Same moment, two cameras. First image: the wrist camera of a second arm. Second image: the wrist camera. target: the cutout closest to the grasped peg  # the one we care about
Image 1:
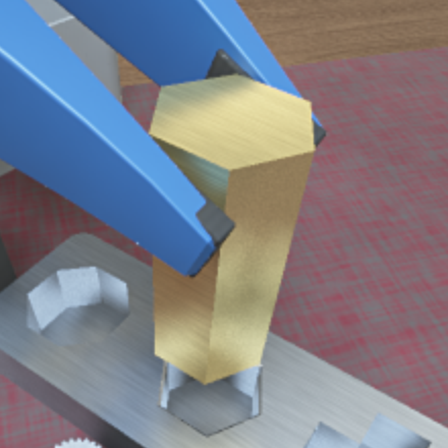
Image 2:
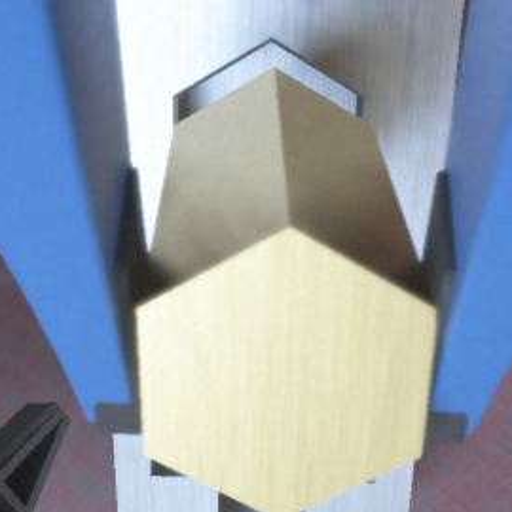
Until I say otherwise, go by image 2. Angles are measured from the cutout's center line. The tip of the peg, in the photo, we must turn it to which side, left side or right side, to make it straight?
right
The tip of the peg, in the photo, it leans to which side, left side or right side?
left
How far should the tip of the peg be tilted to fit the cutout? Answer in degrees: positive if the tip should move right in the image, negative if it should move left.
+2.4°
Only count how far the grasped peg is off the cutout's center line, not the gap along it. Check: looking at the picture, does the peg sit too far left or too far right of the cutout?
Too far right
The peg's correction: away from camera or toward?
Away from the camera.
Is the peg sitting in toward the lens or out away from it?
in
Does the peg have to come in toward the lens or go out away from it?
out
